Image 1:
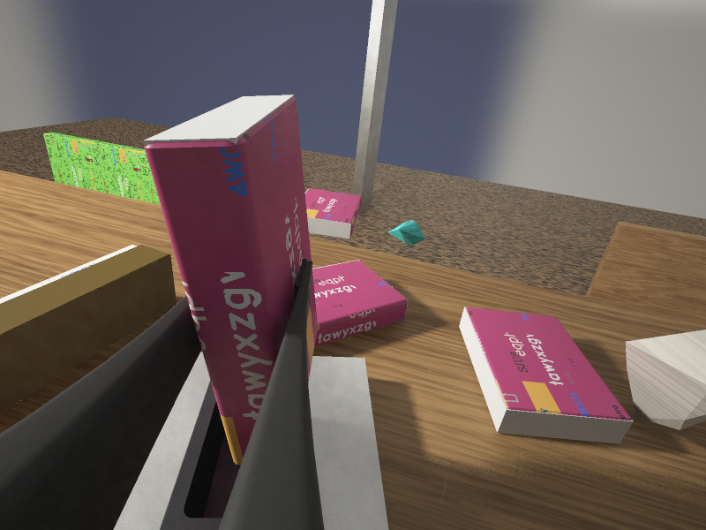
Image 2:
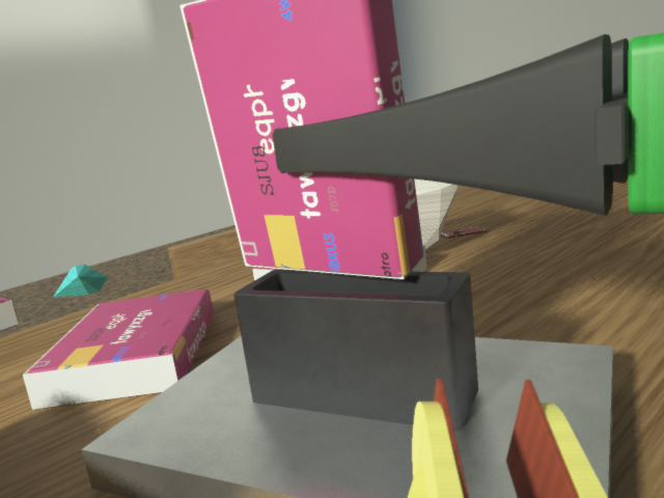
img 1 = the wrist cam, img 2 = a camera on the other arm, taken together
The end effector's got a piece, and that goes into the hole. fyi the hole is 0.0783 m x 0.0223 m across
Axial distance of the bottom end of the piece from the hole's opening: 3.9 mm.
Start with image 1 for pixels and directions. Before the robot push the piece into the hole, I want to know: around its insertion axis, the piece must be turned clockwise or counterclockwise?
Counterclockwise
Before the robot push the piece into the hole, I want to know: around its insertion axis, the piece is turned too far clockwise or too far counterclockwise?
Too far clockwise
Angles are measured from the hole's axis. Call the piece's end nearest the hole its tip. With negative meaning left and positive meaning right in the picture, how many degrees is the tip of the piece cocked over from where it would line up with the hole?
8°
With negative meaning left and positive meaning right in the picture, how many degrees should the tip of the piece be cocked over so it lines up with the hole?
-8°
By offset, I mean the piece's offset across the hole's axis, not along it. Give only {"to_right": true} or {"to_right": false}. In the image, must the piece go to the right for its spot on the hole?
{"to_right": false}
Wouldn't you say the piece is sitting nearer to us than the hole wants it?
No
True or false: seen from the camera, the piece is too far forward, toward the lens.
False
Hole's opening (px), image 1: (241, 415)
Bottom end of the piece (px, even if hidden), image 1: (283, 382)
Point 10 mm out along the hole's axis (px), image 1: (240, 396)
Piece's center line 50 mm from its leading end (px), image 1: (267, 281)
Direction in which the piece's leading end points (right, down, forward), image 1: [0.03, 0.87, 0.49]
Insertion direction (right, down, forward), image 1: [-0.10, 0.88, 0.46]
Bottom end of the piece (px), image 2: (330, 261)
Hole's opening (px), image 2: (348, 283)
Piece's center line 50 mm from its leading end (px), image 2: (308, 145)
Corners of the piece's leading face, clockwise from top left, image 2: (246, 265), (271, 248), (424, 257), (405, 279)
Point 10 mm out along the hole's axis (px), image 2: (344, 258)
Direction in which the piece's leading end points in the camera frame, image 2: [0.17, 0.91, 0.37]
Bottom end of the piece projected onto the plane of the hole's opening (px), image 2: (332, 270)
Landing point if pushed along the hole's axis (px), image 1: (283, 388)
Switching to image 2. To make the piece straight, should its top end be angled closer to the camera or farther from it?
It should be angled farther from the camera.
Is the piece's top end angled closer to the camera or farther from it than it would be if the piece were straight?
It's angled closer to the camera.
